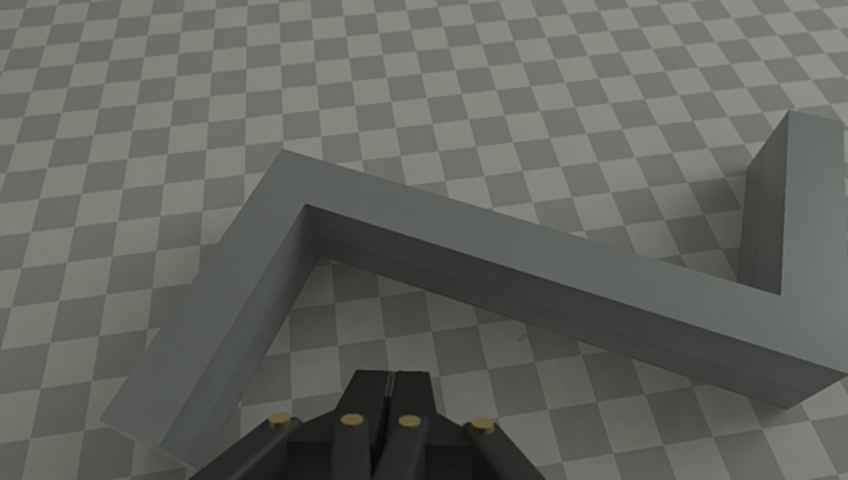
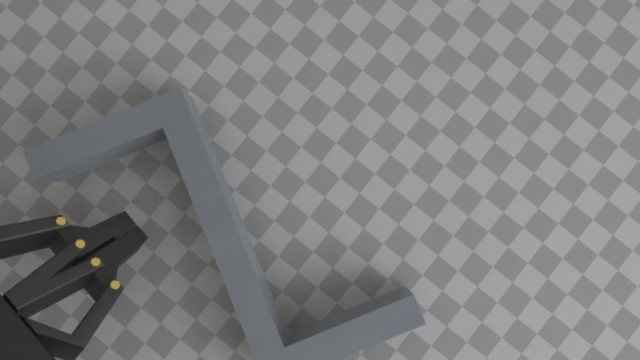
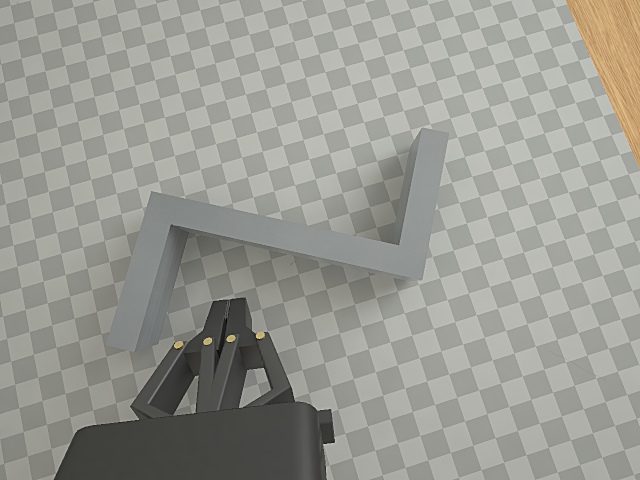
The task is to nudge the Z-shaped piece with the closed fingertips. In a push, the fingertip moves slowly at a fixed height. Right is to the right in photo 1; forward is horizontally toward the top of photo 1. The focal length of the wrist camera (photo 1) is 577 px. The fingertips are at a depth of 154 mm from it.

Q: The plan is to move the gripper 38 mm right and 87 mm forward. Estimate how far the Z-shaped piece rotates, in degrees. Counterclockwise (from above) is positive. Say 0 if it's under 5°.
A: -24
